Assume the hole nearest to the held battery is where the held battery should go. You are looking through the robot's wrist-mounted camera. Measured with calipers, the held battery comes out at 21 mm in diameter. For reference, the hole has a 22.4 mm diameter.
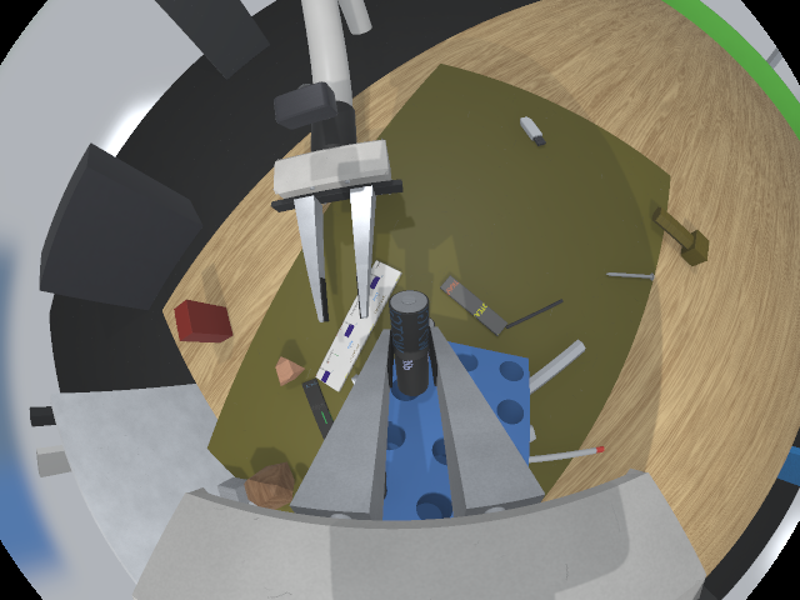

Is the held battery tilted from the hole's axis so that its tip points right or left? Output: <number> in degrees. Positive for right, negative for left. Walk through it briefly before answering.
Tip at [413, 384]
50 mm back along its center line: [410, 329]
If it were straight, that would be at [420, 331]
The difference has a component of 9.9 px left
At about 1.8 px/mm, that's 9.9 / 1.8 = 5.5 mm
Its rear end leans asin(5.5 / 50) = 6° that way, so its tip points right
=> 6
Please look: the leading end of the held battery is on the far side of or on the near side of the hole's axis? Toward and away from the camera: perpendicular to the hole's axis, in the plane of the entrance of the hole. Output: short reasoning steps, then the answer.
Tip at [413, 384], hole at [405, 388]
Gap along the axis ≈ 21.2 mm
Pushed straight in, it lands at [410, 400]
Its miss has a component of 10.9 px to the near side
Scale that way ≈ 1.1 px/mm
Offset = 10.9 / 1.1 = 9.9 mm
=> near side
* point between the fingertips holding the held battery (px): [410, 337]
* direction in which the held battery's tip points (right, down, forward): [0.07, 0.80, 0.59]
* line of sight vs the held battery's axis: 37°
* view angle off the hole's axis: 35°
